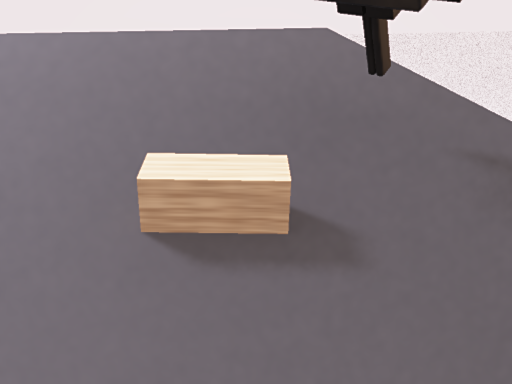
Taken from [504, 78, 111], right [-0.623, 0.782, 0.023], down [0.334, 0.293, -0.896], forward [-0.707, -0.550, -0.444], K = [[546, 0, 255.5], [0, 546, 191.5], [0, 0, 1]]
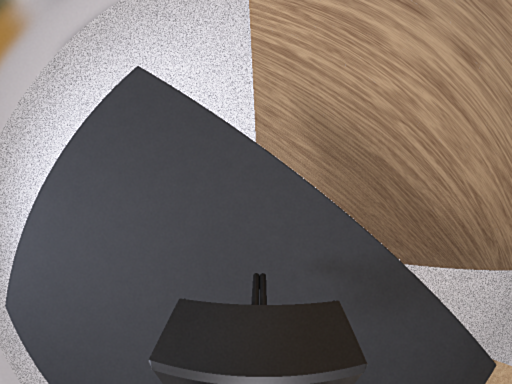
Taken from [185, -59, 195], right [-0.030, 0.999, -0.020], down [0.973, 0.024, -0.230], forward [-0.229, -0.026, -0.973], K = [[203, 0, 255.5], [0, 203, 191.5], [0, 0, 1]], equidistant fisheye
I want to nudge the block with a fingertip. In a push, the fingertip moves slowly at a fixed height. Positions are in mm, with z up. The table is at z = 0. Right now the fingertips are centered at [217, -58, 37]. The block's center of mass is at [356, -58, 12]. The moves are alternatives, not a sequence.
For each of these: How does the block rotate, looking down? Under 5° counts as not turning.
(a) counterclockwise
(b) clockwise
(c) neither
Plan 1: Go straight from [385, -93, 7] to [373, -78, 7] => c
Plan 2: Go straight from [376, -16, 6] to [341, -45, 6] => a
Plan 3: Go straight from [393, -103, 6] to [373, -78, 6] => c
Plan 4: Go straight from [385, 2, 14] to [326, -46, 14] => a
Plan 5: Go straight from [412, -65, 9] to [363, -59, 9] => b
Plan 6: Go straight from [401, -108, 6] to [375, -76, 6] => c
